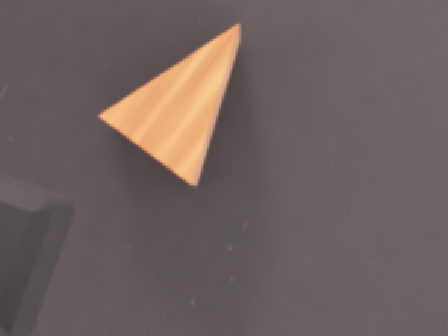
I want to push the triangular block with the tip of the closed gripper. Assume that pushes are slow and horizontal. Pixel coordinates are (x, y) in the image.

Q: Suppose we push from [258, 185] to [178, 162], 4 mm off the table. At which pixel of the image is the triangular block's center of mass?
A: [180, 111]

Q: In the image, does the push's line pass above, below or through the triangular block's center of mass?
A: Below it

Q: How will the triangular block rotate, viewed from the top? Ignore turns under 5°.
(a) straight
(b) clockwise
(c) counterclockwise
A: b
